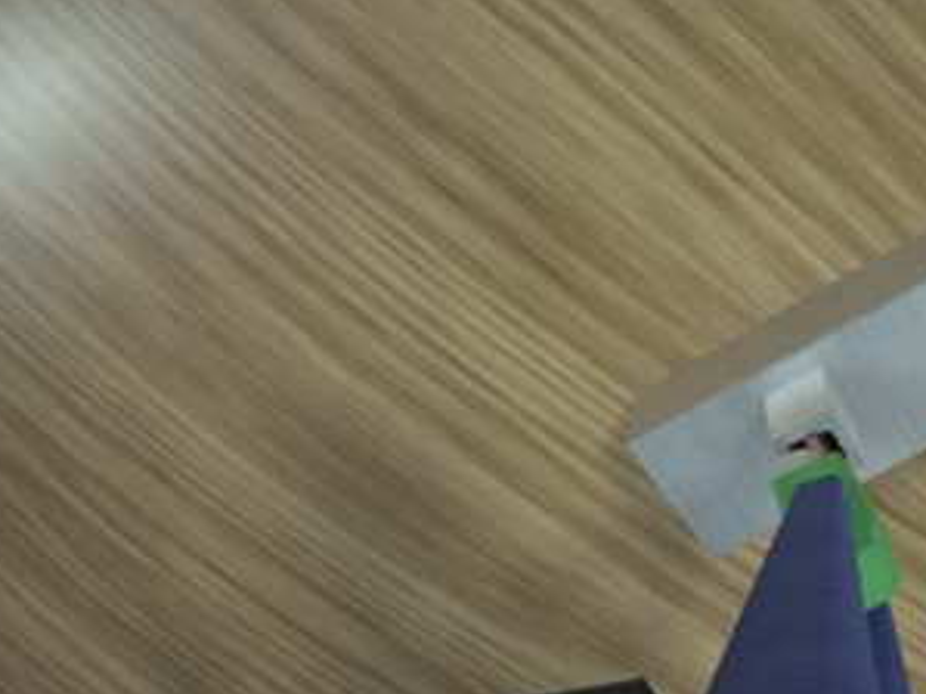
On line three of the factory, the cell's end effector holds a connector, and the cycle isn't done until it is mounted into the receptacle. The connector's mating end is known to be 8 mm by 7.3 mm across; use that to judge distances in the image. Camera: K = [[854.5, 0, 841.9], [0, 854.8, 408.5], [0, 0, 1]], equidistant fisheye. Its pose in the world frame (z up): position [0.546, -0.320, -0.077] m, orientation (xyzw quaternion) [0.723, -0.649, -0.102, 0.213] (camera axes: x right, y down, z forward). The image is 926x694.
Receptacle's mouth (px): (819, 454)
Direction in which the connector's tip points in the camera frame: [-0.23, -0.31, 0.92]
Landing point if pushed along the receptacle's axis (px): (802, 464)
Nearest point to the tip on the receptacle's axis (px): (820, 460)

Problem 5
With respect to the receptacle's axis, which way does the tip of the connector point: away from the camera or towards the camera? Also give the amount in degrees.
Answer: Unclear from this view: probably between 0° and 32° away. I'd look again from closer, or from another side.

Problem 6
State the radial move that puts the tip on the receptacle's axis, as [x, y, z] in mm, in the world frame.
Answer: [2.1, -2.6, 0.0]

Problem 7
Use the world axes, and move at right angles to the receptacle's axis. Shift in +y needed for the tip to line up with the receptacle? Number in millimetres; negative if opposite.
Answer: -2.6

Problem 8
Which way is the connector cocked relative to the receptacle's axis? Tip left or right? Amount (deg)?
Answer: Can't tell exactly from this view: somewhere between 19° left and 13° right. I'd look again from closer, or from another side.

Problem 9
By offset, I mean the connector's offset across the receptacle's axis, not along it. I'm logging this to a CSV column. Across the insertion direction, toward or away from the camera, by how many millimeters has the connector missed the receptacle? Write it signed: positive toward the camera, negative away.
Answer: -1.3

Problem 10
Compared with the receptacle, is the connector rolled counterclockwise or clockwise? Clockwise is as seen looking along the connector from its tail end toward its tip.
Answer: Clockwise
